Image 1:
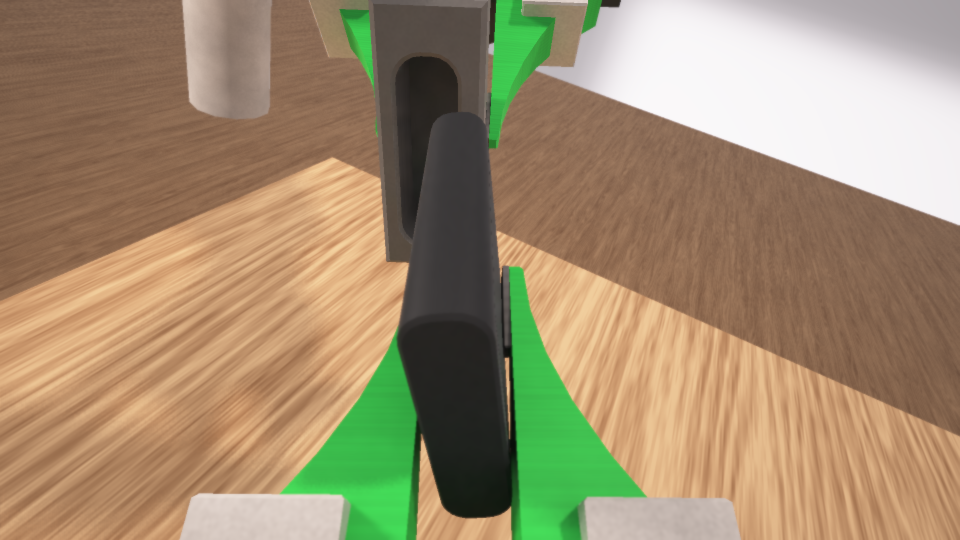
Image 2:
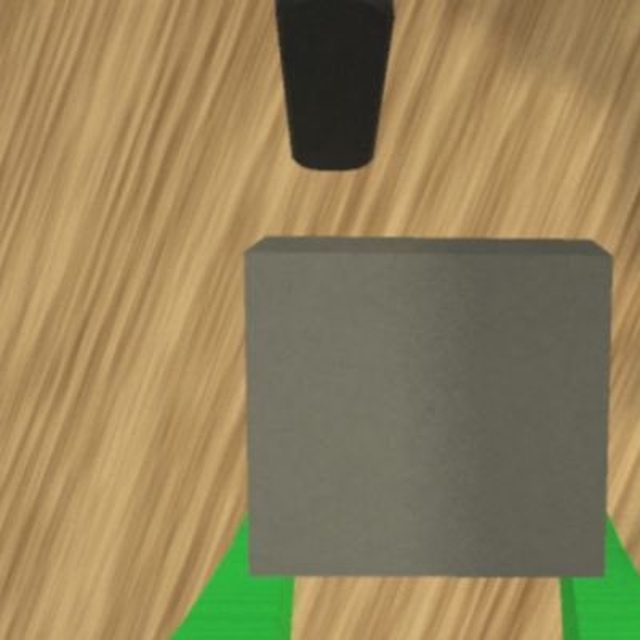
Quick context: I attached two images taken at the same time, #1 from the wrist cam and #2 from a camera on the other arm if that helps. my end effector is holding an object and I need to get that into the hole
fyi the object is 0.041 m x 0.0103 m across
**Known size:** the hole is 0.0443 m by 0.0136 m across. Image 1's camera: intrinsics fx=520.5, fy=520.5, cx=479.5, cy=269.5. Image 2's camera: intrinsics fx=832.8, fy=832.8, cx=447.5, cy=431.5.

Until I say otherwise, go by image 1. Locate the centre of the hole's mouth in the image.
(427, 160)

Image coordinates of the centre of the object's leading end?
(468, 209)

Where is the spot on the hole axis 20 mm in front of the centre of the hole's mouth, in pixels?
(414, 193)

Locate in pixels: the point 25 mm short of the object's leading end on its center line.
(467, 290)

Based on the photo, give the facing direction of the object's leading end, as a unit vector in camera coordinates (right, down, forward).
[-0.01, -0.62, 0.78]

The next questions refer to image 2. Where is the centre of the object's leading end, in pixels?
(334, 104)

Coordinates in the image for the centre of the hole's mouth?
(434, 279)

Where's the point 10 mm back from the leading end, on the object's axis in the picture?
(330, 12)

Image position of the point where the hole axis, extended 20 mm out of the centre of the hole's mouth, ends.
(435, 80)

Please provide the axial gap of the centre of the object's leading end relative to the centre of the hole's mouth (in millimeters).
18.5

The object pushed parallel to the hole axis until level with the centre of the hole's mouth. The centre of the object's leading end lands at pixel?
(335, 281)

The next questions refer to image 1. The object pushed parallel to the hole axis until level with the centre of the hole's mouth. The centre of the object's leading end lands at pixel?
(473, 176)

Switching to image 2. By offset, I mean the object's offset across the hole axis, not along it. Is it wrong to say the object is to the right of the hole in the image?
Yes

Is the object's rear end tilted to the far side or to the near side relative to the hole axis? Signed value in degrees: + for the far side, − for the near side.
+8

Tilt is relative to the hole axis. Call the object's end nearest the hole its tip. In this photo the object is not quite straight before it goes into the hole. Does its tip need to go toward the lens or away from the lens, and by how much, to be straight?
Away from the lens, 8°

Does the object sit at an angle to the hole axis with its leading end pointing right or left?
right

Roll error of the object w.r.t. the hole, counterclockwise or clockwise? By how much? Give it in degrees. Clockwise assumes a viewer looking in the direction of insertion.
7° counterclockwise

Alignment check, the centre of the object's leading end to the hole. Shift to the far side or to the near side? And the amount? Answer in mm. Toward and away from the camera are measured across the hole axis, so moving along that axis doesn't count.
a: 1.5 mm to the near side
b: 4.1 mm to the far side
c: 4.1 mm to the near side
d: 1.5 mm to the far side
c

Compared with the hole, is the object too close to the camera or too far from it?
Too far

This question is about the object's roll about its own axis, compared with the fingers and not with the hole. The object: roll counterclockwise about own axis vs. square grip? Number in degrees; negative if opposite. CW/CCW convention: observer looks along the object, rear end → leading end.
+7
